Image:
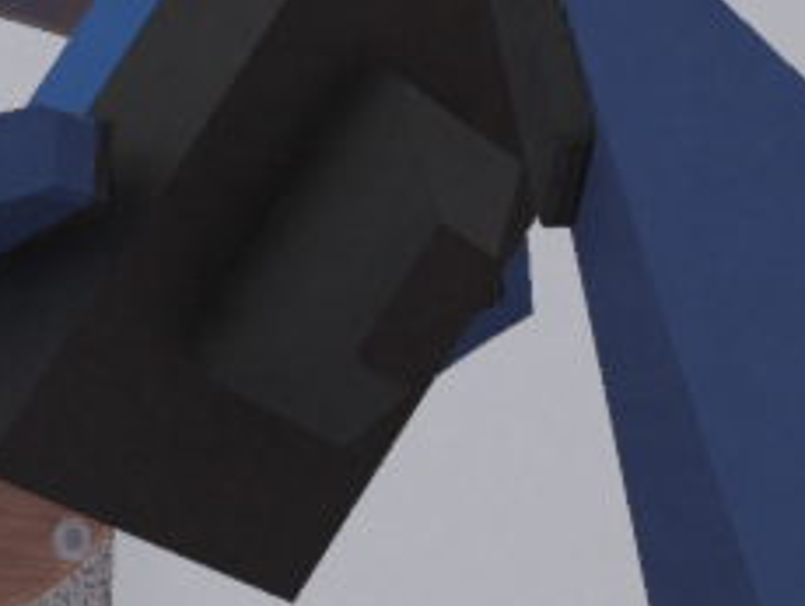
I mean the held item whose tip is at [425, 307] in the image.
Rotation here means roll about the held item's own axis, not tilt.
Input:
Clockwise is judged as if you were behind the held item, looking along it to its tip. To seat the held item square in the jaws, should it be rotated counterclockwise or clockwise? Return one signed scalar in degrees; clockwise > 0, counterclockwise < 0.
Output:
13.7
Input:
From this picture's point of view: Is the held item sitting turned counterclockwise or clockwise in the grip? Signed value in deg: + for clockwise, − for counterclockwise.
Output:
13.7
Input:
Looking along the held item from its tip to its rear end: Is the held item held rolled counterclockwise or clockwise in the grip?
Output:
clockwise
